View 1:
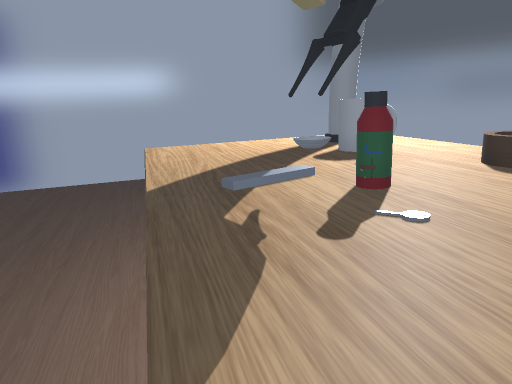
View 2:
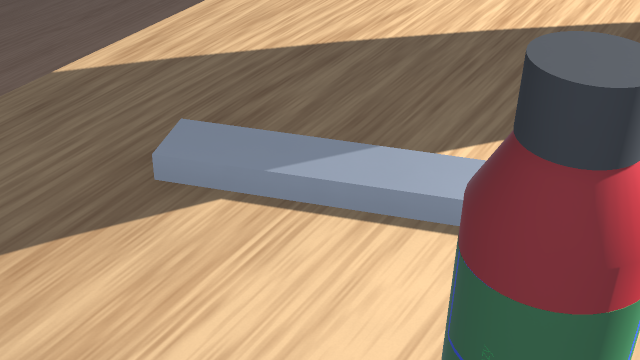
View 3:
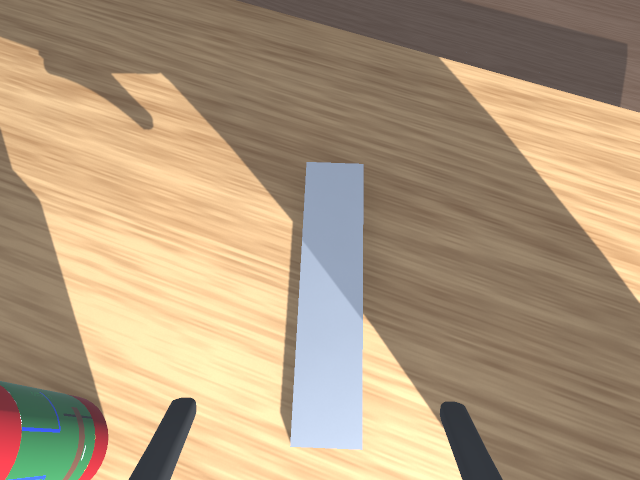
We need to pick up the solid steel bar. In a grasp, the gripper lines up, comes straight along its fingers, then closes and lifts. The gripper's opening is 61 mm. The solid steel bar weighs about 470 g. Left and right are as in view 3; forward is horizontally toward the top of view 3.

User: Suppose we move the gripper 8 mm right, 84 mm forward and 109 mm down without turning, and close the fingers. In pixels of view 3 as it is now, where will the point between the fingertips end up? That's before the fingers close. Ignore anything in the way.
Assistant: (333, 253)

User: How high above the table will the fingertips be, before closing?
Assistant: 13 mm

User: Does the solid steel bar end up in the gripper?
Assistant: No.

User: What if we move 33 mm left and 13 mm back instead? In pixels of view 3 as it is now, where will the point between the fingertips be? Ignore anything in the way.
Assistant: (180, 466)

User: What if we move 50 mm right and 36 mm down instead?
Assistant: (474, 416)

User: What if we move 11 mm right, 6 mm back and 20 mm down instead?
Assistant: (356, 435)
